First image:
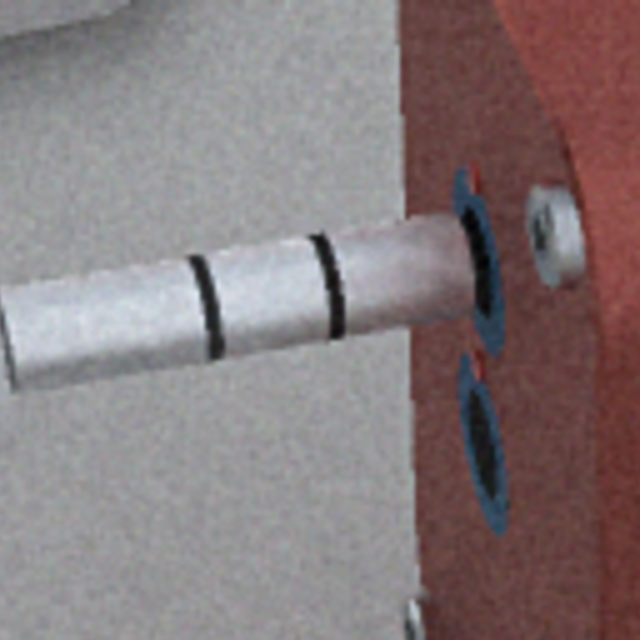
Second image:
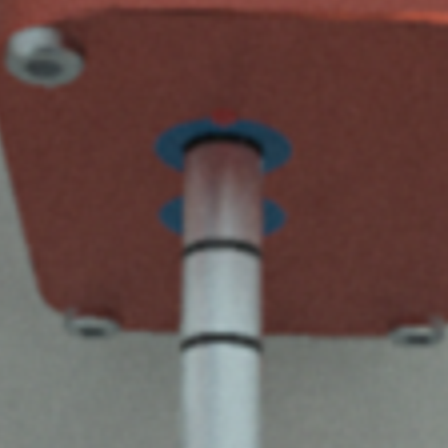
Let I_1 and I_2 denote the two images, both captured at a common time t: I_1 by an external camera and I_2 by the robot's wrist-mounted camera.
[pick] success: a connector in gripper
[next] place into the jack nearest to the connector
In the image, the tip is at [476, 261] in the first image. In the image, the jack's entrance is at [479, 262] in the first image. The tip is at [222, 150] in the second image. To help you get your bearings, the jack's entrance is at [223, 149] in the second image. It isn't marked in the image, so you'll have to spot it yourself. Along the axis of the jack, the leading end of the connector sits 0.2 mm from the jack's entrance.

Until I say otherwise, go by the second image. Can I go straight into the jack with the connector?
Yes. It's lined up and straight, so slide it straight in.
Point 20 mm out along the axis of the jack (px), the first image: [155, 317]
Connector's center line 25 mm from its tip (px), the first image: [71, 331]
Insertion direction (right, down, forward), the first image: [0.94, -0.21, 0.26]
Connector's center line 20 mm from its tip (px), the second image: [221, 390]
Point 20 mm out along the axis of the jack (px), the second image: [219, 389]
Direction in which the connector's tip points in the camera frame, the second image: [0.03, -0.82, 0.58]
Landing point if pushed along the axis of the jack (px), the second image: [222, 148]
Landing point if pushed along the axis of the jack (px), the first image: [479, 260]
